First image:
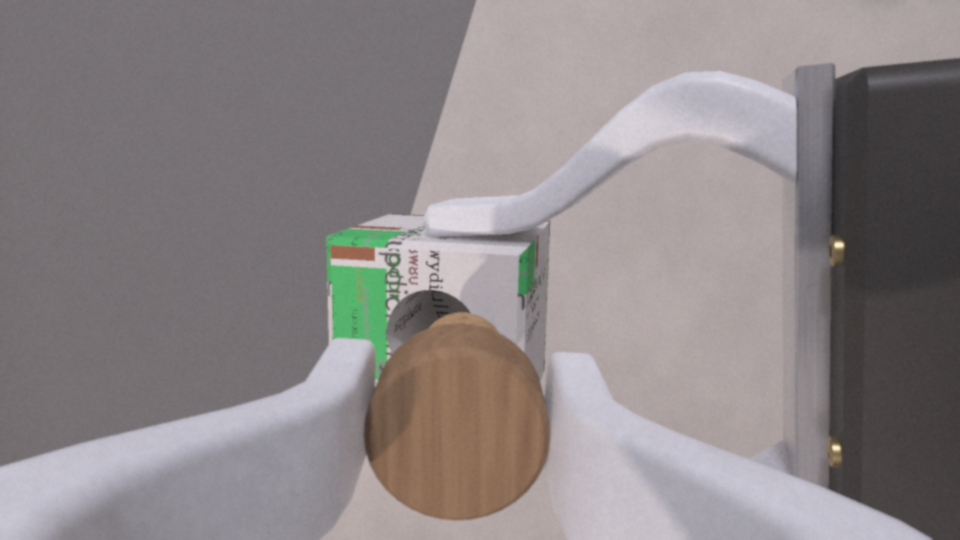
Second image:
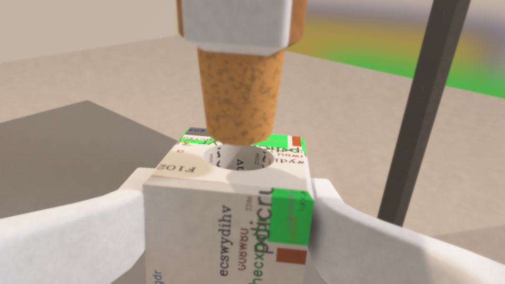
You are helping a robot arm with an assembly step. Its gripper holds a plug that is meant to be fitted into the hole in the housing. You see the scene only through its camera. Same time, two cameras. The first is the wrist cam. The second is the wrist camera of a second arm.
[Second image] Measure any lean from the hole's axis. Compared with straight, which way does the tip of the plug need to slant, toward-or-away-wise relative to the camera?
Toward the camera

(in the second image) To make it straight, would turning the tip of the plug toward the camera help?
Yes

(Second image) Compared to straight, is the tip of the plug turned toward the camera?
No

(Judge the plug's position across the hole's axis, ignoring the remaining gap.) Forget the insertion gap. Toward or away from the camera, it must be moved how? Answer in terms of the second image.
Away from the camera

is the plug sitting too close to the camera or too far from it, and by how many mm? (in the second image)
too close to the camera, 8.7 mm

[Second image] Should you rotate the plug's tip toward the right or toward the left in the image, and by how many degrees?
Toward the left, 2°

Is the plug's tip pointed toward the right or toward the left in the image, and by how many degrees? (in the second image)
Toward the right, 2°
